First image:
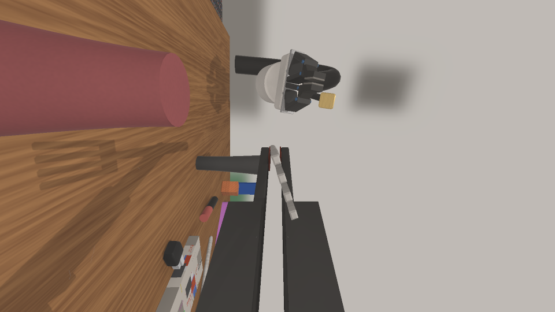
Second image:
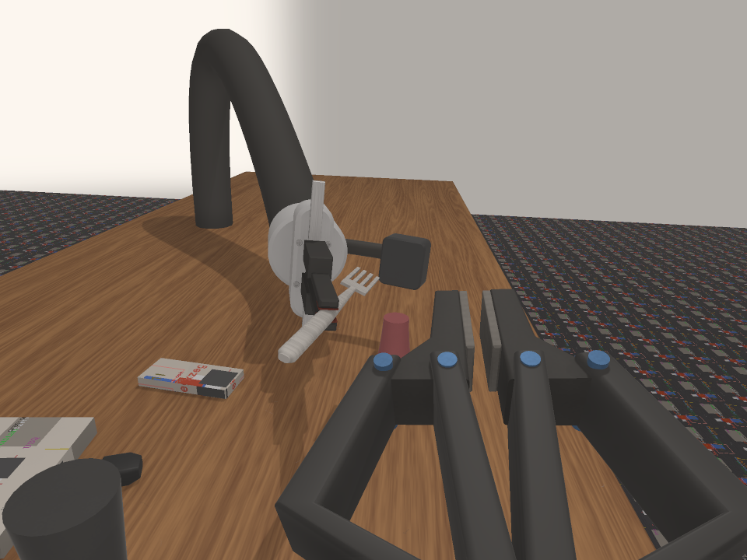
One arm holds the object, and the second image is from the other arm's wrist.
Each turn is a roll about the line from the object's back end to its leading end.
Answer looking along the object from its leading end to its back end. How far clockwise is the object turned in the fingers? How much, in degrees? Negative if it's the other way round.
17
